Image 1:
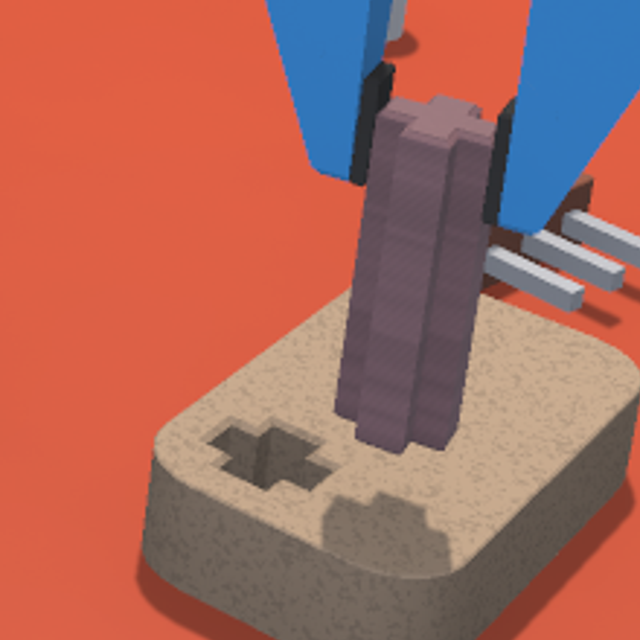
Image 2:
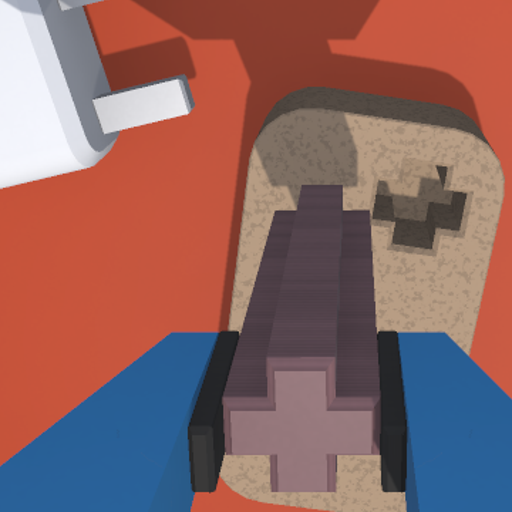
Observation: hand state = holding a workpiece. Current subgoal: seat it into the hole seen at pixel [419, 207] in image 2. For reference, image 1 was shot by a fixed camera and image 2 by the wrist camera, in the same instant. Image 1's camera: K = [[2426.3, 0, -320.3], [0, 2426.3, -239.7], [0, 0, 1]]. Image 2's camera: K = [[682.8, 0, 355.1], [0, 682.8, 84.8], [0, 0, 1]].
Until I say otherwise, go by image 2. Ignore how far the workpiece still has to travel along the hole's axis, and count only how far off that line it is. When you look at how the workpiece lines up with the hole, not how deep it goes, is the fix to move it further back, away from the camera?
Yes

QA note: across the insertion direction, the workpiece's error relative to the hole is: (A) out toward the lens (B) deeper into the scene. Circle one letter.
A

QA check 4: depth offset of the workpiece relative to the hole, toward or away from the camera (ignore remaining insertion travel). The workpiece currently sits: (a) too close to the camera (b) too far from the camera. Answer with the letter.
a

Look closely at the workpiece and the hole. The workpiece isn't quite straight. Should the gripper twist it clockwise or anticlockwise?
clockwise

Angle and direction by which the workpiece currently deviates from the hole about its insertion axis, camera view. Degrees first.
9° counterclockwise

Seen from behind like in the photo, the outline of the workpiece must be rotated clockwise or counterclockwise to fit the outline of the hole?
clockwise

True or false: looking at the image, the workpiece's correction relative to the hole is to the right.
True

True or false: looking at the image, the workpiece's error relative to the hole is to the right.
False
